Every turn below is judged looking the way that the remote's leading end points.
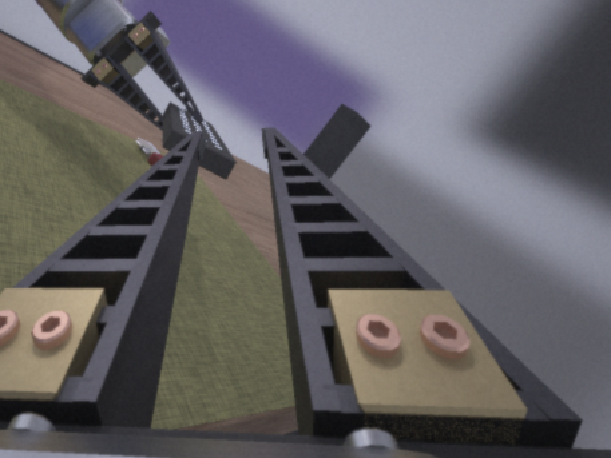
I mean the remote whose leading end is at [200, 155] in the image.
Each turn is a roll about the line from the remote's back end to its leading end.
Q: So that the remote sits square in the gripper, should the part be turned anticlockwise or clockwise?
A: Anticlockwise
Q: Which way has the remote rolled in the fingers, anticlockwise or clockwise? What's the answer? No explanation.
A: Clockwise
